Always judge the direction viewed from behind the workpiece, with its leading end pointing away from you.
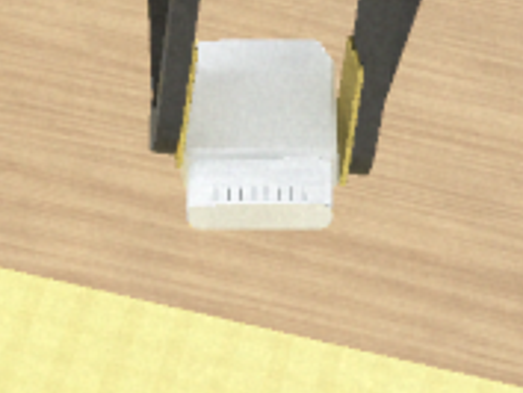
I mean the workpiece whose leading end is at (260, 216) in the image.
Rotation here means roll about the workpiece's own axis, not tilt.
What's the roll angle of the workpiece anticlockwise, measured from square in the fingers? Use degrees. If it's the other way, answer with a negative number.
-10
